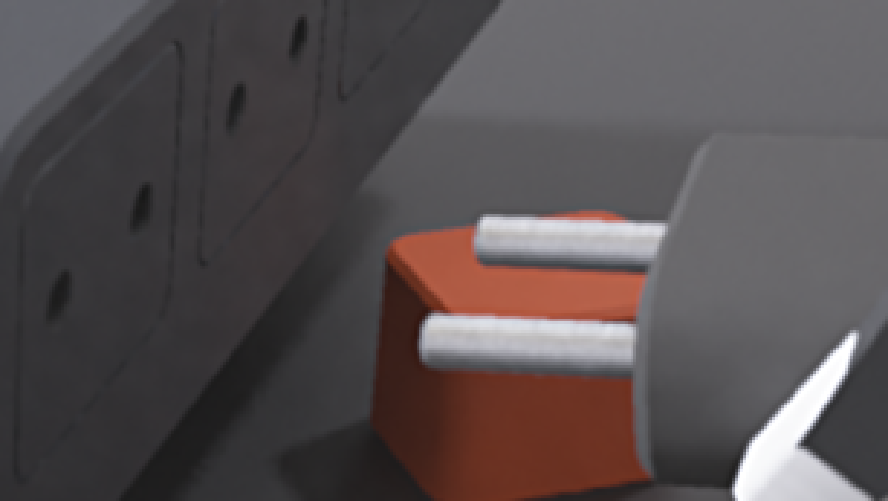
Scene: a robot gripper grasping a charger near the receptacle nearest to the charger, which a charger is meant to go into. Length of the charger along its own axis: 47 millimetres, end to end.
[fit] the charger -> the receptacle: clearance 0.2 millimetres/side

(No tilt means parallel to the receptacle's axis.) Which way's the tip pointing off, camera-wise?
Away from the camera.
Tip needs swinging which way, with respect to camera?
Toward the camera.
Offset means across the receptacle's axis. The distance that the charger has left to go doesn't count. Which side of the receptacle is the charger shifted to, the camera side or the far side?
The camera side, 1.4 mm.
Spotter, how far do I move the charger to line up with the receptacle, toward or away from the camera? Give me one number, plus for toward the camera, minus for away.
-1.4 mm
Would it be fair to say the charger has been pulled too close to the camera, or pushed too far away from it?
pulled
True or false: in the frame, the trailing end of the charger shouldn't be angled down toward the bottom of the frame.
False
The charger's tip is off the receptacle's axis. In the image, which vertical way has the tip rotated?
Down
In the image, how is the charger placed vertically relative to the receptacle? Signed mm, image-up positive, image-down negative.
+3.7 mm
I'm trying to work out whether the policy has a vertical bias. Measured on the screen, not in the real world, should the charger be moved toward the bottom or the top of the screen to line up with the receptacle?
Bottom
